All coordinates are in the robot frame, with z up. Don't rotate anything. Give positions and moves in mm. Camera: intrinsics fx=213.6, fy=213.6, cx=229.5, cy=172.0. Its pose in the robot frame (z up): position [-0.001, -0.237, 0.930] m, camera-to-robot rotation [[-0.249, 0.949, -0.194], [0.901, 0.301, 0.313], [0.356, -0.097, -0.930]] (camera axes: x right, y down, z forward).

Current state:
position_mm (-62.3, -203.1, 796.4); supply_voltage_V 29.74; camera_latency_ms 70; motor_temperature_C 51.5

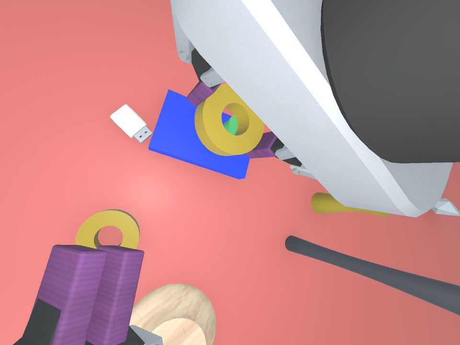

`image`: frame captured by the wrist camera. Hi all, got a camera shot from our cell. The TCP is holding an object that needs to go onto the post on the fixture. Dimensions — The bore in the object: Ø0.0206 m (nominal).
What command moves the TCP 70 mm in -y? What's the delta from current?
(0.0, -70.0, 0.0)
